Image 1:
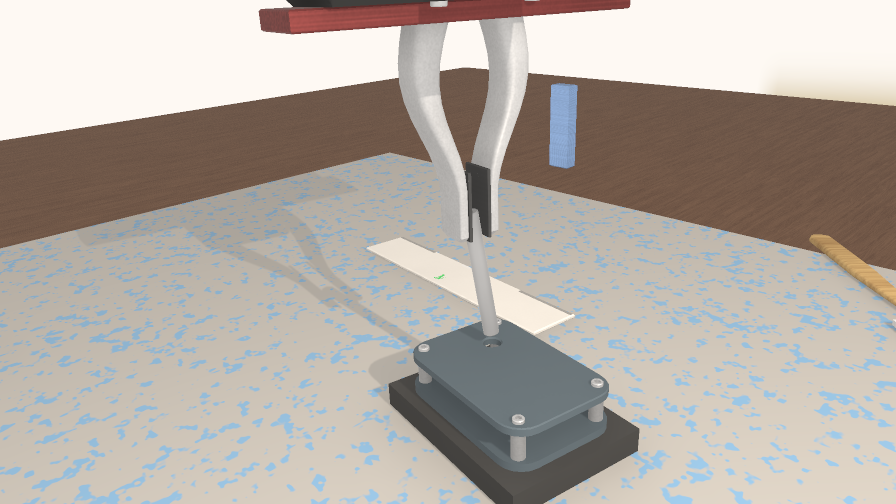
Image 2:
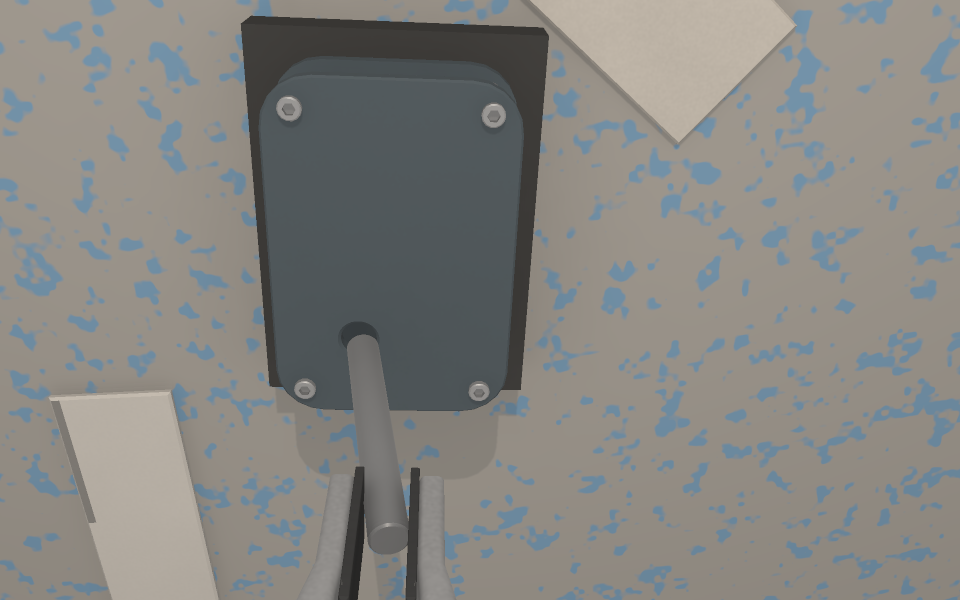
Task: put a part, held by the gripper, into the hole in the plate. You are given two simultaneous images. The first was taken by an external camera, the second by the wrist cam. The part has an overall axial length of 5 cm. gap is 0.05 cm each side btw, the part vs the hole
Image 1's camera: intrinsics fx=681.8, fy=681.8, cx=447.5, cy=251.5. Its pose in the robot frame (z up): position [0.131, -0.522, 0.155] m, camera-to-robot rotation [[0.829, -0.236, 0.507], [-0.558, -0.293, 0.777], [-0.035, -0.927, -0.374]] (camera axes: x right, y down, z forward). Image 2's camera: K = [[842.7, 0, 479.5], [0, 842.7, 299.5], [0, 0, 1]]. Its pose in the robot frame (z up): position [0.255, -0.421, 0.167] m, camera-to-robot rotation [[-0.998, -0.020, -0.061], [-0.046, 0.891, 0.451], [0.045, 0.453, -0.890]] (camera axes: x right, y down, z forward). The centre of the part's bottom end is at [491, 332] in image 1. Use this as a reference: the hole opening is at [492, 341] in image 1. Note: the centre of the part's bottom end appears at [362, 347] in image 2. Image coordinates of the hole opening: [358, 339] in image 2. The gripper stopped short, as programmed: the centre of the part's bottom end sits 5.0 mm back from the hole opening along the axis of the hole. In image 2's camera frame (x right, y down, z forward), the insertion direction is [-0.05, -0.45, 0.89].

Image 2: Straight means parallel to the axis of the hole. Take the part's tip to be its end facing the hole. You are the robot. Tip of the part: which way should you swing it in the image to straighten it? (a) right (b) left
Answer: a
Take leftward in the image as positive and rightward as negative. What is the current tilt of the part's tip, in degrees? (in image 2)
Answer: 9°
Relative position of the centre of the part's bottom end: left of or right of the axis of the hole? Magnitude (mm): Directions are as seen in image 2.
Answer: right, 1.0 mm
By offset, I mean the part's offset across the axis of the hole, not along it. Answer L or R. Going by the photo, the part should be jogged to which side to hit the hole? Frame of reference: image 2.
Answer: L
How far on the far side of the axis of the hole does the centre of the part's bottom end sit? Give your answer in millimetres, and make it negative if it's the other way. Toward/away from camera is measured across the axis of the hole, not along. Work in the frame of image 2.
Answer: -1.4
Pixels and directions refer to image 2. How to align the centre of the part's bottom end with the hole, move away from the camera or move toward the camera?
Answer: away
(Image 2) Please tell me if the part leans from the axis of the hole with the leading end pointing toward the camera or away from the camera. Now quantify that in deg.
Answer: toward, 1 degree
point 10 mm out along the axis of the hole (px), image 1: [491, 318]
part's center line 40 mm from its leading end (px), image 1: [474, 236]
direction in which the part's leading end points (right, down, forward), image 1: [0.18, 0.89, 0.42]
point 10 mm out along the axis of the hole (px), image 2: [354, 366]
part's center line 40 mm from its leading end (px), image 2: [382, 492]
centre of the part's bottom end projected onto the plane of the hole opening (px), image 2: [364, 333]
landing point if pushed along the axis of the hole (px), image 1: [491, 344]
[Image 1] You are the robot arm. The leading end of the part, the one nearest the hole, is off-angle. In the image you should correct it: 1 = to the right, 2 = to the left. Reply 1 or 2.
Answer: 2
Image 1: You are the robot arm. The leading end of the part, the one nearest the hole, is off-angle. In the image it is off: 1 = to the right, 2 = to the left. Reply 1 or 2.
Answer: 1
